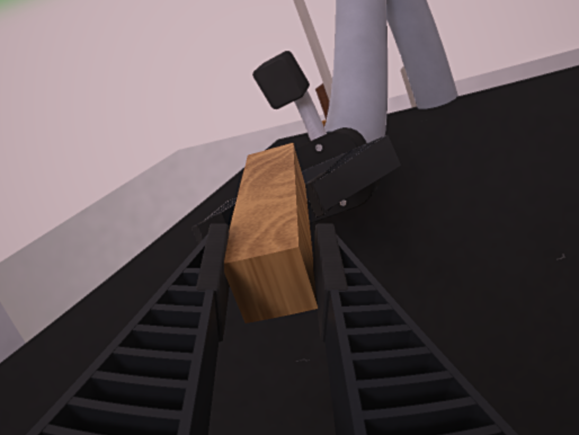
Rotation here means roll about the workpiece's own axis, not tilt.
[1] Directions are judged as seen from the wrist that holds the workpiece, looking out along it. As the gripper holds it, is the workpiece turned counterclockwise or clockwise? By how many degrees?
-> counterclockwise, 16°

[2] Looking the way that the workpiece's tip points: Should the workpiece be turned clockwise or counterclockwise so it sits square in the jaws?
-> clockwise

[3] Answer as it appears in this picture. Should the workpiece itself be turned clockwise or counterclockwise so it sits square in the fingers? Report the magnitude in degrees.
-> clockwise, 16°

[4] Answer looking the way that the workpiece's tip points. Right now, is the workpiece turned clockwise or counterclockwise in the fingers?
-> counterclockwise
